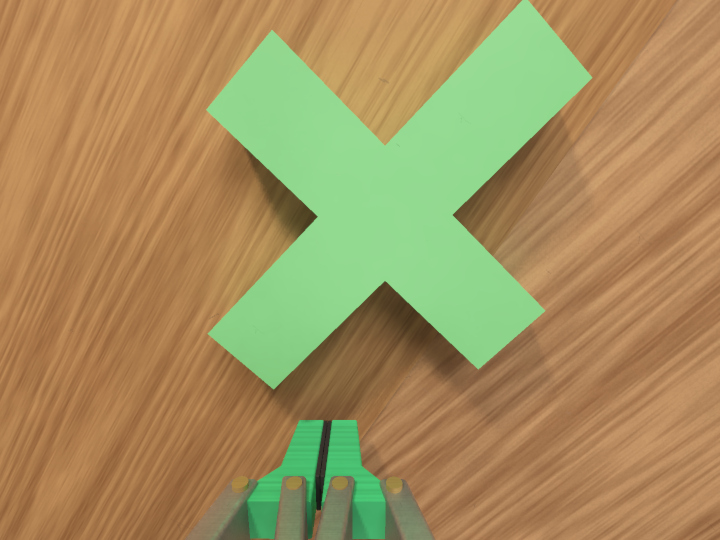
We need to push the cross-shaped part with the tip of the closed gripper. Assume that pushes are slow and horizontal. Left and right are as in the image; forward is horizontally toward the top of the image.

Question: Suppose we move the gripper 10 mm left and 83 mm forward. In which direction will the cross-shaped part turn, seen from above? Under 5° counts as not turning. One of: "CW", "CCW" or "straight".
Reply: CW
